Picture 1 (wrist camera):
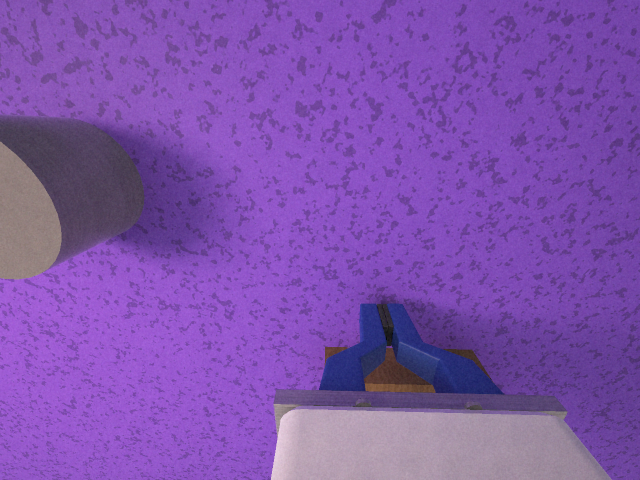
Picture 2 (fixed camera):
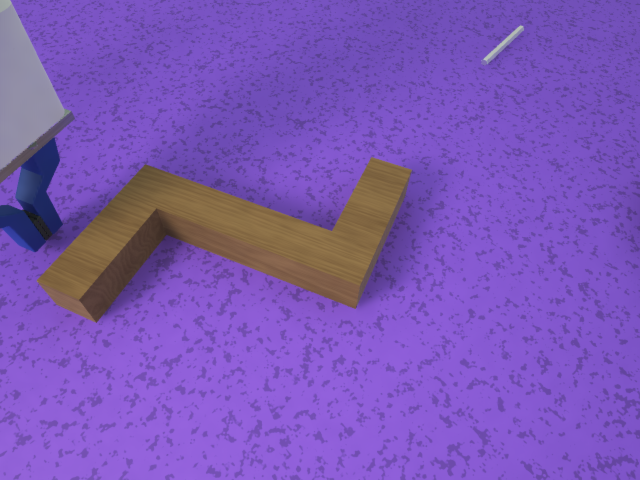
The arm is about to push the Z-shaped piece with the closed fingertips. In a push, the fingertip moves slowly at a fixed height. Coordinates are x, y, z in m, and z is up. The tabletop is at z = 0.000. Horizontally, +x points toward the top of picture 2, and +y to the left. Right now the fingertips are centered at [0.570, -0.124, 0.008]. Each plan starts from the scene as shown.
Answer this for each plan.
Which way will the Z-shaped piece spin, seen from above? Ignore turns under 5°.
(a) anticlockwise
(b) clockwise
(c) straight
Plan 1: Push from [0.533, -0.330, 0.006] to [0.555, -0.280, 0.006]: c
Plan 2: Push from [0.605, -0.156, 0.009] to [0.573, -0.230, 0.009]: c
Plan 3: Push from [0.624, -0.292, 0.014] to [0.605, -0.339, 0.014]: b
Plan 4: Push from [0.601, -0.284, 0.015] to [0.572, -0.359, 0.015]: b
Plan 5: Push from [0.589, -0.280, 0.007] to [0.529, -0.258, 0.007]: b
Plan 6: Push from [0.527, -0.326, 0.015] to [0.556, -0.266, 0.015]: c
